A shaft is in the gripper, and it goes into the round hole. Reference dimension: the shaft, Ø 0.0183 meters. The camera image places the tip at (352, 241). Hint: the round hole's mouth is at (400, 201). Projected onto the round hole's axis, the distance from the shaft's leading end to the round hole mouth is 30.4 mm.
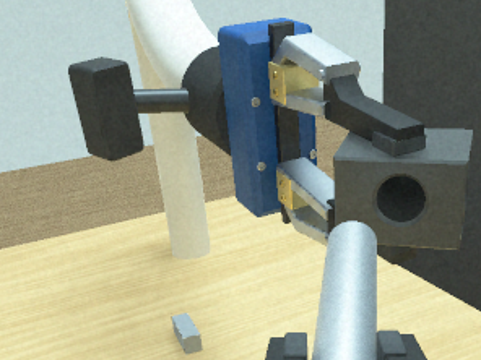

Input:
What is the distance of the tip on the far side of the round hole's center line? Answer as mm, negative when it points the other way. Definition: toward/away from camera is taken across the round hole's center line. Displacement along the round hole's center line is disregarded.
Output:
8.1

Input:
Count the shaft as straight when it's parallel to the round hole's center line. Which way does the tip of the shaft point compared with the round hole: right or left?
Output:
Left

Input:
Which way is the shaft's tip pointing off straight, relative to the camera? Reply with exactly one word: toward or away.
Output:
away

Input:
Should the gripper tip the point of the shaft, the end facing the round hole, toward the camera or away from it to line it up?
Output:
Toward the camera

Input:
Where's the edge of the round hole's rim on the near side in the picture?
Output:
(409, 179)

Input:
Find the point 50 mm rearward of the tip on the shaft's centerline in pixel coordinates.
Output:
(347, 315)

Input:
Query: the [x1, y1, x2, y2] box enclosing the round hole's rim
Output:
[375, 177, 425, 223]

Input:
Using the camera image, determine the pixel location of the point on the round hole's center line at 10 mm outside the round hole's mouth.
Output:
(396, 211)

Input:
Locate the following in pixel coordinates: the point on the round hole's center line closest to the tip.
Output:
(388, 234)

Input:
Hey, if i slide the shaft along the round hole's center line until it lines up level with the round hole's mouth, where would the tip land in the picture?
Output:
(366, 208)

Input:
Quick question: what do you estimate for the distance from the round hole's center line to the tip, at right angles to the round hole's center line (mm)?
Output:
14.0 mm

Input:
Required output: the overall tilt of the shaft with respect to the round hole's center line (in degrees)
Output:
9.5°
